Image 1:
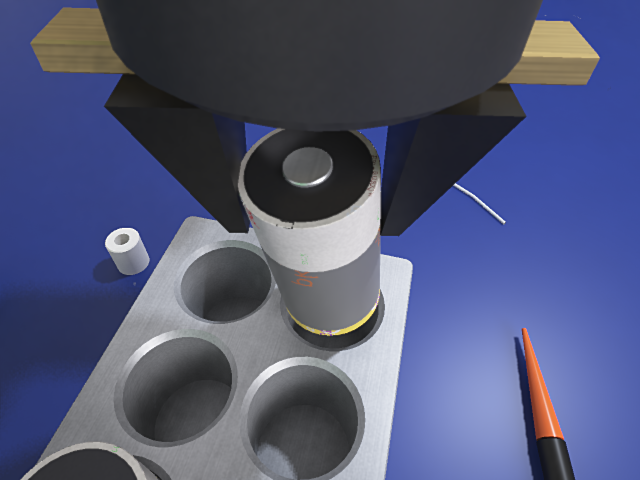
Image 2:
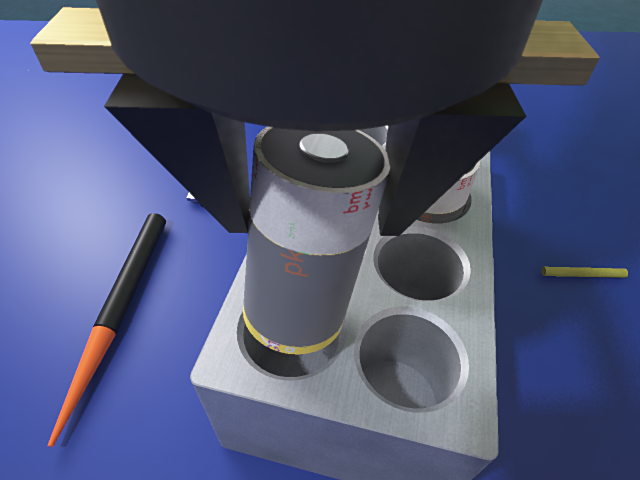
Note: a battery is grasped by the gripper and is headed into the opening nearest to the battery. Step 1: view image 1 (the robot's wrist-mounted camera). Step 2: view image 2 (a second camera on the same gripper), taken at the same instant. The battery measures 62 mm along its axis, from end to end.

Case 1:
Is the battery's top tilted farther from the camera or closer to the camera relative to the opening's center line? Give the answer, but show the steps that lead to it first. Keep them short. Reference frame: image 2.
Leading end at x=293, y=311
50 mm back along its center line: x=316, y=187
If it were straight, that would be at x=289, y=200
The difference has a component of 14.1 px farther from the camera
At about 2.73 px/mm, that's 14.1 / 2.73 = 5.2 mm
Its top leans asin(5.2 / 50) = 6° that way, so its leading end points closer to the camera
Answer: farther
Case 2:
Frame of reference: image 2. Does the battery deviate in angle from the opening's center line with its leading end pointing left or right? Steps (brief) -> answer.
Leading end at x=293, y=311
50 mm back along its center line: x=316, y=187
If it were straight, that would be at x=289, y=200
The difference has a component of 28.4 px right
At about 4.02 px/mm, that's 28.4 / 4.02 = 7.1 mm
Its top leans asin(7.1 / 50) = 8° that way, so its leading end points left
Answer: left
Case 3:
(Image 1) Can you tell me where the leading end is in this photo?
x=331, y=289
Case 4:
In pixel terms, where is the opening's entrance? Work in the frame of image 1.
x=332, y=302
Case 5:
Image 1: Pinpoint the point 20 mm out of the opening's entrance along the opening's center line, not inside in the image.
x=335, y=269
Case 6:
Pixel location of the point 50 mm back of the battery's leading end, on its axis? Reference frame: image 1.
x=313, y=198
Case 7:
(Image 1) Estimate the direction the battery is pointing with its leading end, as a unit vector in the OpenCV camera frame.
[0.11, 0.55, 0.83]
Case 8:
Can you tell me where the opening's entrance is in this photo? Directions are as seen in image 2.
x=292, y=327
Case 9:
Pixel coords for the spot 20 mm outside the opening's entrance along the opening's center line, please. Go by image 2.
x=290, y=294
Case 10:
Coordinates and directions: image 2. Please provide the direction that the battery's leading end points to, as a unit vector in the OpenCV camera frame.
[-0.16, 0.74, 0.65]
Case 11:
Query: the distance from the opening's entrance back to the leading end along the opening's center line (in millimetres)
9.3 mm
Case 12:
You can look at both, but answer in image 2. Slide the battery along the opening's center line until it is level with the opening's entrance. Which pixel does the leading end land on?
x=294, y=326
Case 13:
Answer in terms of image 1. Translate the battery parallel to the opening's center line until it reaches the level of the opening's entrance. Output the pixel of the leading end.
x=330, y=304
